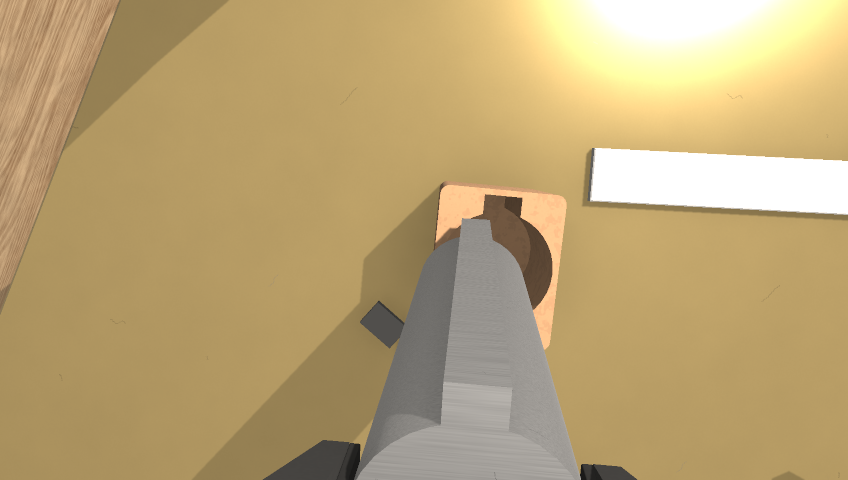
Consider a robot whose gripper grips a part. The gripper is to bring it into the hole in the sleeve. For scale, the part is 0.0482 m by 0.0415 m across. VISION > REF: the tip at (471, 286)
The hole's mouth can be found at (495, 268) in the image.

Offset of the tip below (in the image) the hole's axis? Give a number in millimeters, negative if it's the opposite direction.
6.4
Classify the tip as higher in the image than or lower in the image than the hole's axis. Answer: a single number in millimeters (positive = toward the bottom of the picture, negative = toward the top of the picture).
6.4
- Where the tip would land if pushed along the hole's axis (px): (470, 284)
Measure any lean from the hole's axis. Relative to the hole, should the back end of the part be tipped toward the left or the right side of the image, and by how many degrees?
Toward the right side, 3.4 degrees
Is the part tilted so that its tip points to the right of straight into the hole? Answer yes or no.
yes
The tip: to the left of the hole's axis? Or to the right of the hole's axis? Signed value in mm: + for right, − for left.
-10.2
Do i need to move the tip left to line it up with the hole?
No
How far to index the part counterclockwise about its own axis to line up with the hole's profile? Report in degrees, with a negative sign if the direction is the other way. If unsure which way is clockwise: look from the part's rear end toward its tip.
-2.2
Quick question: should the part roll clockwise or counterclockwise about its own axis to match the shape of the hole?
Clockwise
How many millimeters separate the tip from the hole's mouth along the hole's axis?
Unclear when looking along the axis: probably 0 to 12 mm. A side view would settle it.
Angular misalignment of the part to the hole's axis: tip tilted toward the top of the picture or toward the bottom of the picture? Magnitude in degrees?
Up, 5.4°
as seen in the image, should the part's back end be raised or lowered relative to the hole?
it should be raised.
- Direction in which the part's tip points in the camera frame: [0.08, -0.21, 0.97]
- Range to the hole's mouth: 25.2 cm
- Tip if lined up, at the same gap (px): (497, 271)
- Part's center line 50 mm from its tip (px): (470, 331)
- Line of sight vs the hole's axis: 10.9°
